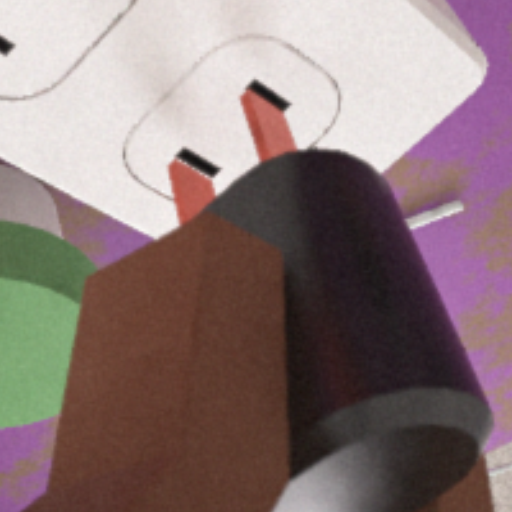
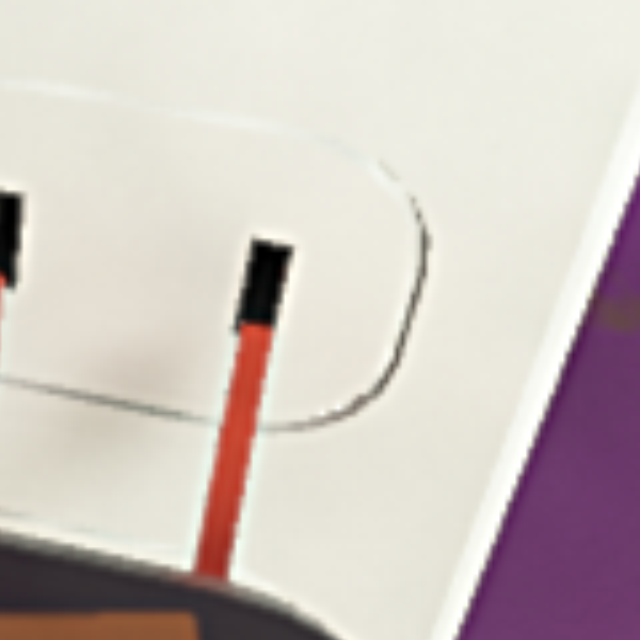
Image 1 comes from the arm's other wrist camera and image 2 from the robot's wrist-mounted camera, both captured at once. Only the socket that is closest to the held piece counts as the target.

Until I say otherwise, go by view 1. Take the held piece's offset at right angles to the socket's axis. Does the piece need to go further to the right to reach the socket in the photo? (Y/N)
Y
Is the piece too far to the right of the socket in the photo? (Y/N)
N
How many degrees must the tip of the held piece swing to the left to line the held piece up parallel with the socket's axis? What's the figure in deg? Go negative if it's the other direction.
+0.6
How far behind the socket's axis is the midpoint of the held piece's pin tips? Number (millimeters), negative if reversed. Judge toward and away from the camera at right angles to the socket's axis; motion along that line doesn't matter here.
-1.7
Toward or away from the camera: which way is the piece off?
Toward the camera
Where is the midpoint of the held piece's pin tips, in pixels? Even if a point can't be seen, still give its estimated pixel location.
(224, 138)
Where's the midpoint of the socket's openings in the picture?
(232, 130)
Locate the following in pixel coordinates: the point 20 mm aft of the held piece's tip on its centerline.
(259, 259)
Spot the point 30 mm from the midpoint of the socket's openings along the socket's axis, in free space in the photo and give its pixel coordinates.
(292, 319)
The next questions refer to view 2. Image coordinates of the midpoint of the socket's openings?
(130, 265)
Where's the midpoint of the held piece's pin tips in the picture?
(117, 337)
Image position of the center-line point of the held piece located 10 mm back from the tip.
(76, 501)
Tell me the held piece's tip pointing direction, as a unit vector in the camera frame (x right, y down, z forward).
[0.28, -0.73, 0.62]
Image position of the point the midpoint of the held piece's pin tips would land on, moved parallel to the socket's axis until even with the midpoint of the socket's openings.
(127, 294)
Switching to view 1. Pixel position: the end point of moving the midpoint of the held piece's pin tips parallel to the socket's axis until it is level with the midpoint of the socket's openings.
(220, 123)
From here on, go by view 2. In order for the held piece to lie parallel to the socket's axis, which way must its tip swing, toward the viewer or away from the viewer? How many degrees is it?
1.0° away
